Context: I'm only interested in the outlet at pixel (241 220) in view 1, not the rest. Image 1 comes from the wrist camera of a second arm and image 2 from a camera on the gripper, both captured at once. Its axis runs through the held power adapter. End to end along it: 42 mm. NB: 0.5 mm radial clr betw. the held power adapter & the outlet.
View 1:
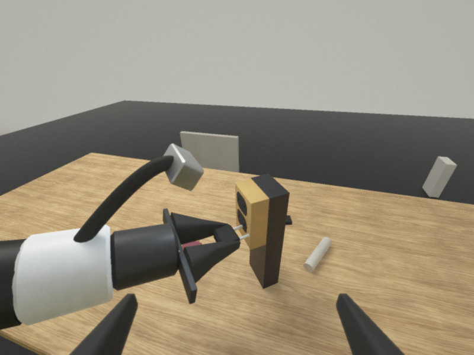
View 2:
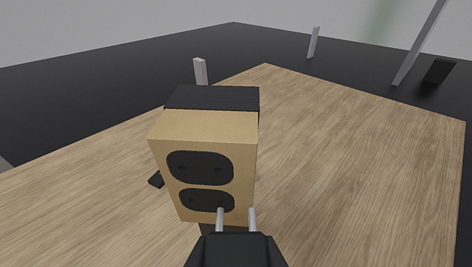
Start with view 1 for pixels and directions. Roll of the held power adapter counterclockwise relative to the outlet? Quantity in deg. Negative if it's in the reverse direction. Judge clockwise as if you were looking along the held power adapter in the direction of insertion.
-1

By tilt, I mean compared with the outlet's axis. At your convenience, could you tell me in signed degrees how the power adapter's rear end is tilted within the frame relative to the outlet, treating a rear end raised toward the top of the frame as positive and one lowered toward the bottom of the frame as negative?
-4°

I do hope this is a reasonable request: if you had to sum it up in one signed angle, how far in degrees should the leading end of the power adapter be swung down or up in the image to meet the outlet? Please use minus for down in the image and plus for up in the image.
-4°

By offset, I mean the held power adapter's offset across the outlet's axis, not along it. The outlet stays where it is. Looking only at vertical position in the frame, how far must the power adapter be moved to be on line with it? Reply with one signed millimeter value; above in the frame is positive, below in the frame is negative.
+14.3 mm

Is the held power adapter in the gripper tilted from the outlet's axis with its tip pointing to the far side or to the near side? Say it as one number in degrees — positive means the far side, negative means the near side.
3

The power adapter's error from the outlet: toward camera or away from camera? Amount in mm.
Toward camera, 11.8 mm.
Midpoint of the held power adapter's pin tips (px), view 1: [245, 230]
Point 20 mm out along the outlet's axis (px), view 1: [228, 224]
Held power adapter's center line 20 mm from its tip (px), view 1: [232, 235]
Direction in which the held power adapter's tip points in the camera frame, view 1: [0.89, -0.25, 0.38]
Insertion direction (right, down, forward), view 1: [0.92, -0.21, 0.32]
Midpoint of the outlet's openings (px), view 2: [207, 201]
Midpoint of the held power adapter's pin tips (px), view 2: [235, 208]
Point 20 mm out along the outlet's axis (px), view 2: [199, 234]
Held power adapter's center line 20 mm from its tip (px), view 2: [235, 243]
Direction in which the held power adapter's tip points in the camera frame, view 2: [0.00, -0.64, 0.77]
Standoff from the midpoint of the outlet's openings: 2.3 mm
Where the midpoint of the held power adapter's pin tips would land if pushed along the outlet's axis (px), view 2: [236, 204]
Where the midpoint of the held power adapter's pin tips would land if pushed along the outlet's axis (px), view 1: [247, 229]
